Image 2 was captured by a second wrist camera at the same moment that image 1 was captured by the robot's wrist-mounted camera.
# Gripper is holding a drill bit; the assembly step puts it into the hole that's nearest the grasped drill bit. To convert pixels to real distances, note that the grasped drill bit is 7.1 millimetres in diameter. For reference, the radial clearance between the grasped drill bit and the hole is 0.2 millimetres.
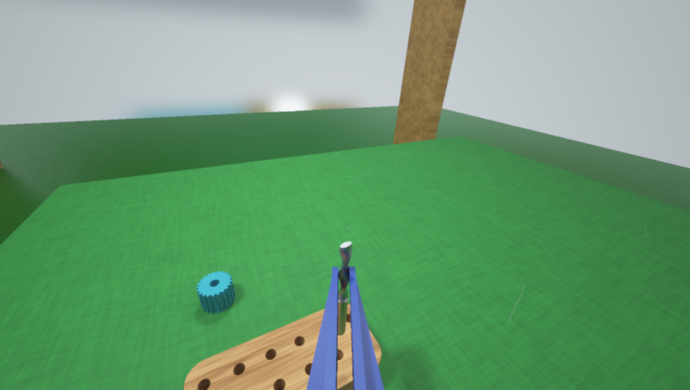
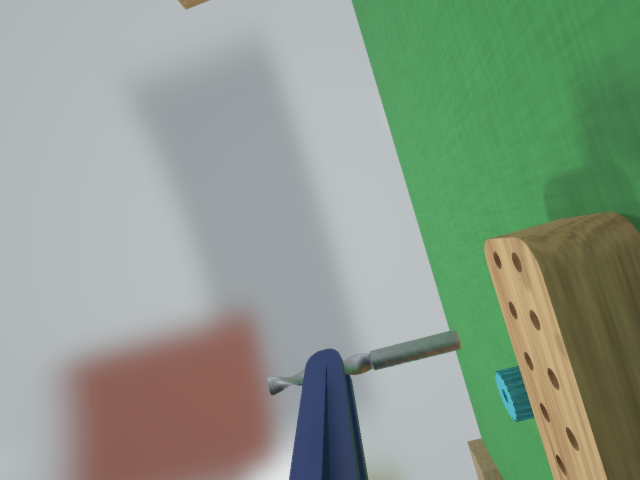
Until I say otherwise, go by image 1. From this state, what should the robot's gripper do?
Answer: It's lined up and straight, so slide it straight in.
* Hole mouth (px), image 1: (338, 354)
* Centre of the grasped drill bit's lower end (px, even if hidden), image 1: (339, 331)
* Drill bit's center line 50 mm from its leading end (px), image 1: (343, 275)
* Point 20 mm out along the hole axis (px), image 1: (339, 337)
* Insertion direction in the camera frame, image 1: [-0.04, 0.88, 0.47]
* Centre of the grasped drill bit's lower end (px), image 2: (458, 339)
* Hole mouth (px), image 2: (534, 320)
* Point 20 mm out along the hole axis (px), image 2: (477, 334)
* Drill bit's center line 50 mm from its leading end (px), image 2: (325, 372)
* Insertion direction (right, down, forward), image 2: [0.95, -0.28, -0.12]
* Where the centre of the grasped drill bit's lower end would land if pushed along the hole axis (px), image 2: (534, 320)
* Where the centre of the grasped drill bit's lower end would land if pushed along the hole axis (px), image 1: (338, 354)
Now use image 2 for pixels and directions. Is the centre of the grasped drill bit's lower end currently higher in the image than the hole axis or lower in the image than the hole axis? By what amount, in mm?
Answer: 0 mm
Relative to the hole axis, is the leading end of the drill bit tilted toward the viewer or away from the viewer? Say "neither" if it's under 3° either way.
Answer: neither
